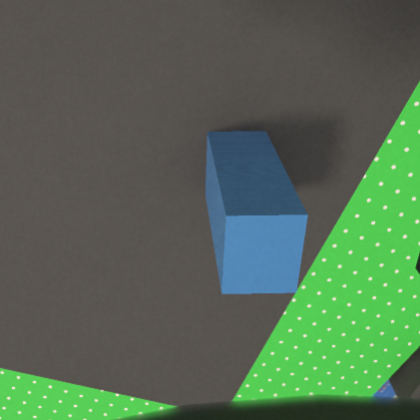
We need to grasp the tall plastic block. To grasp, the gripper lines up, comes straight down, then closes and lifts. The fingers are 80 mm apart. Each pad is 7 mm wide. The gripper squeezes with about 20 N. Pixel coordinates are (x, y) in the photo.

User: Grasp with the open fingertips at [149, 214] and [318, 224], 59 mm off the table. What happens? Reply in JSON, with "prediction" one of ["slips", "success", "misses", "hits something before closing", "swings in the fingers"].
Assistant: {"prediction": "success"}
